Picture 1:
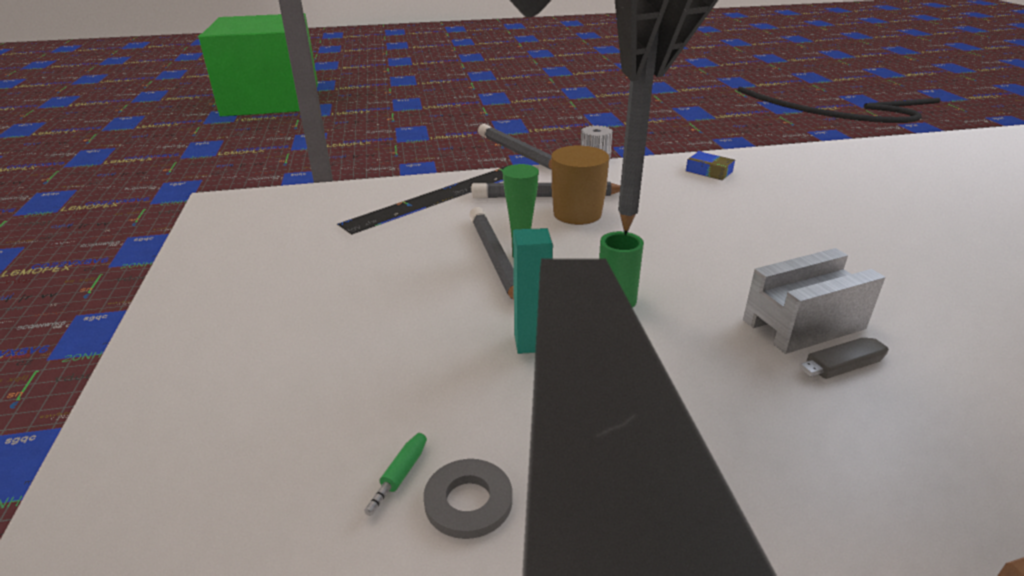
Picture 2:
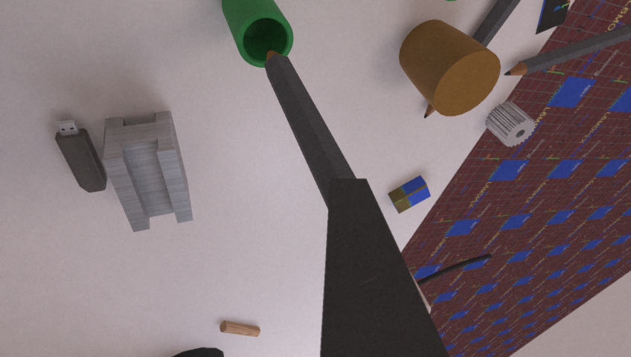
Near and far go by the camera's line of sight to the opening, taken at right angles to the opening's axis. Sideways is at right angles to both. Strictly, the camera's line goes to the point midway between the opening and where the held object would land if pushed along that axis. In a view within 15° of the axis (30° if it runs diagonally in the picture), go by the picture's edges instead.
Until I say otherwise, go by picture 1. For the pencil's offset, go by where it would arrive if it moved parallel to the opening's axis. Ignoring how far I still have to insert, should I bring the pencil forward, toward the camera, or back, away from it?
I should bring it forward.
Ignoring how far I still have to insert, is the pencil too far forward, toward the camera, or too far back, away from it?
It's too far back.
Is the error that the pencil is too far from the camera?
Yes
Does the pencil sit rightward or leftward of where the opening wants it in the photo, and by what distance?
Rightward, 1 mm
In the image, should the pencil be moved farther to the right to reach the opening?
No
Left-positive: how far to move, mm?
1 mm
